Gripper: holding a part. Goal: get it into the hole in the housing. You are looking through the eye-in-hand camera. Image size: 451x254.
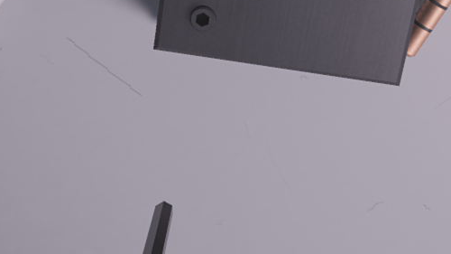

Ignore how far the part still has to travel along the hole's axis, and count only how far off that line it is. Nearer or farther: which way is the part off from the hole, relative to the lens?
Farther
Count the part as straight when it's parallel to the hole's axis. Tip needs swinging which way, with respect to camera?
Toward the camera.
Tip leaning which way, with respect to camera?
Away from the camera.
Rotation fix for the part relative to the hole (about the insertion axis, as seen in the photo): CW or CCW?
CW
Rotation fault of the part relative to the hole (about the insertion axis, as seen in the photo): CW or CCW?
CCW
